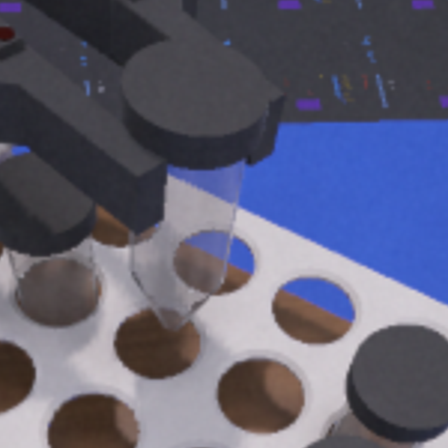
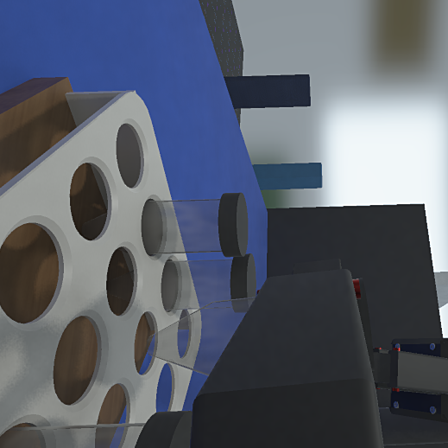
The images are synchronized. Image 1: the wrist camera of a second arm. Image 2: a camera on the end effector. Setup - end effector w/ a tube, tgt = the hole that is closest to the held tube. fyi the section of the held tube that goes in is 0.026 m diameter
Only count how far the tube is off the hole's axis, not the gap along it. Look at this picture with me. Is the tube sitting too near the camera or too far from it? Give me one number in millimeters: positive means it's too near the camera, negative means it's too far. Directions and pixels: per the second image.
-7.2 mm

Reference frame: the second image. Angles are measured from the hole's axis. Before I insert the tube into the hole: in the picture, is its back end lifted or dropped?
Lifted

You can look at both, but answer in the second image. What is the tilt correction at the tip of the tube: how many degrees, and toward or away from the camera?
4° toward the camera

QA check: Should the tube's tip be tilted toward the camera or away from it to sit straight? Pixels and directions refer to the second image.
The tip should be tilted 4° toward the camera.

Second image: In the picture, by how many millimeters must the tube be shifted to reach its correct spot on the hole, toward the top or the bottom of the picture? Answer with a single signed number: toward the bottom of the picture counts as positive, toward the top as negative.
+3.6 mm
